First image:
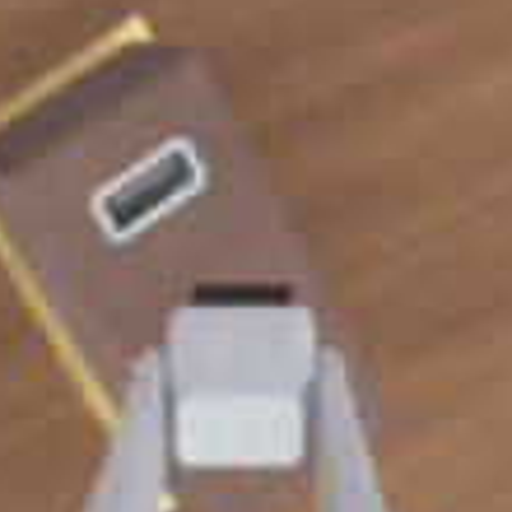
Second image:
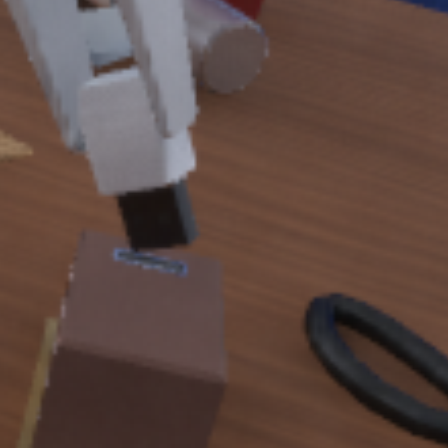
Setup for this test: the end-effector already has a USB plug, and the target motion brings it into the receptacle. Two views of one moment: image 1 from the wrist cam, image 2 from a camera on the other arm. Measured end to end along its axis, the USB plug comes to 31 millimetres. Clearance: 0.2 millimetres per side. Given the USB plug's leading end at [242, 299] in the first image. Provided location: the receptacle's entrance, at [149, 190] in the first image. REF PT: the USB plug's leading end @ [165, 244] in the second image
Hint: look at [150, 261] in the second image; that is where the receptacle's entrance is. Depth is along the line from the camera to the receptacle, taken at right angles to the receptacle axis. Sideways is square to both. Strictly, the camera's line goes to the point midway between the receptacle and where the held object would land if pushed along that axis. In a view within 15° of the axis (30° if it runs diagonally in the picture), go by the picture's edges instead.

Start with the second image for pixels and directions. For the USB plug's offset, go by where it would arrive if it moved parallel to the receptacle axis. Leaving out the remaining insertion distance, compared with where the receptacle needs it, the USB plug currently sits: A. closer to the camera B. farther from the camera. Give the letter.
A

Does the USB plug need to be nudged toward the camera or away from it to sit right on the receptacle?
Away from it

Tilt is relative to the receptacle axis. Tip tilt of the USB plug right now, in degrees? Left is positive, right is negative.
-29°

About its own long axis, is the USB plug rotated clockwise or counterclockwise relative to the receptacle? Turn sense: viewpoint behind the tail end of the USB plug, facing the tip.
Clockwise
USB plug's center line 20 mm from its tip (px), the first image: [240, 379]
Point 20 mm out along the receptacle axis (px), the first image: [219, 216]
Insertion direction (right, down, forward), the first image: [-0.44, -0.17, 0.88]
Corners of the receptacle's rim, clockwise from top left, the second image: [119, 250], [182, 264], [182, 273], [118, 258]
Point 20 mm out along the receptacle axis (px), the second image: [177, 161]
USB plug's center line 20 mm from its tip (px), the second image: [136, 137]
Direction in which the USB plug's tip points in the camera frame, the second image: [0.31, 0.87, 0.37]
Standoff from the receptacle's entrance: 9.0 mm
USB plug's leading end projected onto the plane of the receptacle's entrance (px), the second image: [152, 290]
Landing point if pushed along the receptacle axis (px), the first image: [211, 284]

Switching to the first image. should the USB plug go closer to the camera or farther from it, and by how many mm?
closer to the camera, 12.9 mm

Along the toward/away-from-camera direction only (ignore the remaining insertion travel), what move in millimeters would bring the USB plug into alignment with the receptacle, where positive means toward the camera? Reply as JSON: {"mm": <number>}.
{"mm": 12.9}

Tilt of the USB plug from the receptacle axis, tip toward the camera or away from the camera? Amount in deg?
Away, 19°

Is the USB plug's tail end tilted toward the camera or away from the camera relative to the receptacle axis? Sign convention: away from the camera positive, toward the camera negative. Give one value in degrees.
-19
